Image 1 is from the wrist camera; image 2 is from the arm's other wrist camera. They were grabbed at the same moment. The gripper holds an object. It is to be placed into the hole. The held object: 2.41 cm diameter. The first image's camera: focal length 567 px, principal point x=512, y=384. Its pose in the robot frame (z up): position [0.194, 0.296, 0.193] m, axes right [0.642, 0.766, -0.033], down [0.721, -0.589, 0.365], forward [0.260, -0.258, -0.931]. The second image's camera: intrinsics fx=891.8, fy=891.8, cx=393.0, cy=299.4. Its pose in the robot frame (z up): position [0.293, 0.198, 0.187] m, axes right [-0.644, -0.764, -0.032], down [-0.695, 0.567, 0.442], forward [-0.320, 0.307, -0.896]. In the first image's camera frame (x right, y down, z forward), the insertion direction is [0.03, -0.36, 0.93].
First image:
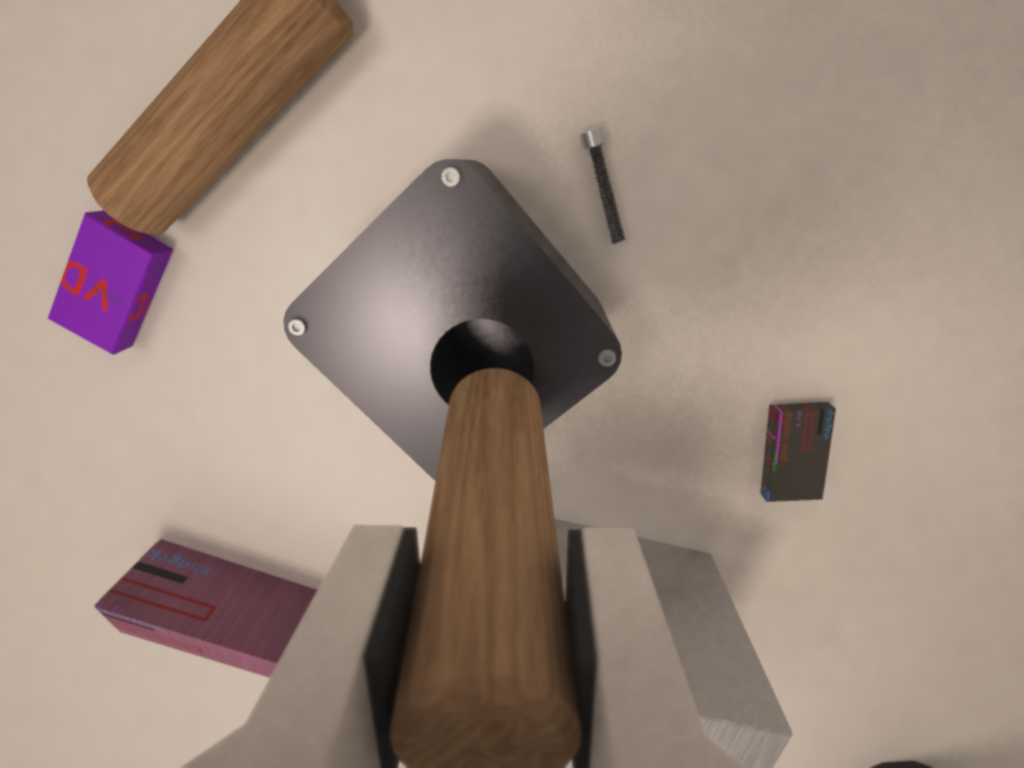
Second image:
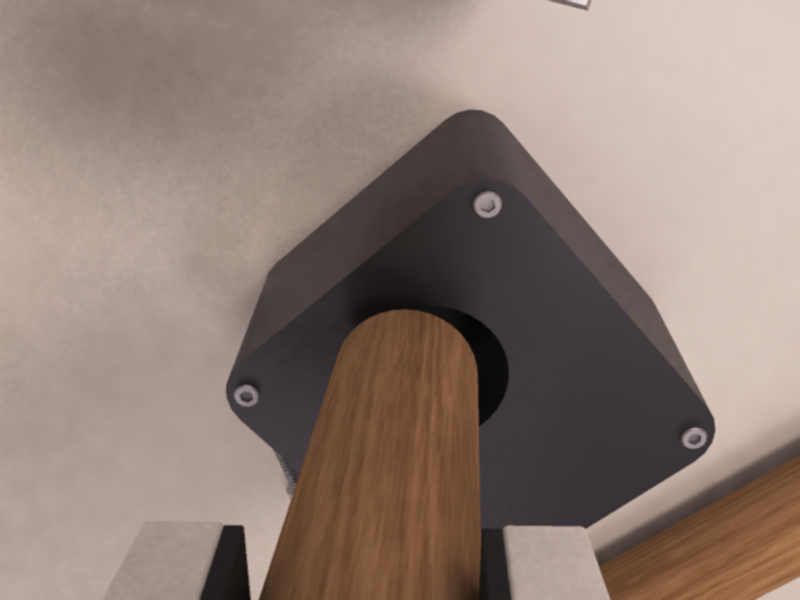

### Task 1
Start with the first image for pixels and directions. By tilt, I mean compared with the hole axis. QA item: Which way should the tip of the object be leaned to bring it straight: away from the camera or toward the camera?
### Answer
The tip should be leaned 4° away from the camera.
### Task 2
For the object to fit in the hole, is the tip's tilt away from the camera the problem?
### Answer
No
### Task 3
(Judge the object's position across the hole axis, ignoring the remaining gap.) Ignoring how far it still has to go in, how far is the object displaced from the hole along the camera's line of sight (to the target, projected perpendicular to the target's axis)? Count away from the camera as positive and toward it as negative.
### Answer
+5.9 mm
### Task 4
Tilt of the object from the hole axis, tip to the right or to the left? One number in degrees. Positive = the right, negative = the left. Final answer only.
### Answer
-4
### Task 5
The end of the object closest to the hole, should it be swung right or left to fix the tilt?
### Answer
It should be swung right.
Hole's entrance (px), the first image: x=482, y=370
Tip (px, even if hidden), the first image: x=495, y=406
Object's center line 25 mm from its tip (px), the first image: x=493, y=459
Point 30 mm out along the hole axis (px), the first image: x=471, y=415
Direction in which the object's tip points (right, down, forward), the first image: [-0.01, -0.44, 0.90]
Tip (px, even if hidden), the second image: x=406, y=370
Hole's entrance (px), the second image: x=429, y=376
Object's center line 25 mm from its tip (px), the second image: x=395, y=445
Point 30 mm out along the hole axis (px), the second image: x=430, y=476
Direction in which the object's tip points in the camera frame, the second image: [0.08, -0.36, 0.93]
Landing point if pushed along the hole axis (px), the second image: x=407, y=343
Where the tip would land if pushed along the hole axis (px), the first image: x=497, y=392
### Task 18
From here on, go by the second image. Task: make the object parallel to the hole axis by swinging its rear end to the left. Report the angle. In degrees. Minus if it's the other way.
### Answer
-3
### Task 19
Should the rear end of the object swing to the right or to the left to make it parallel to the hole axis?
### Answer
Right
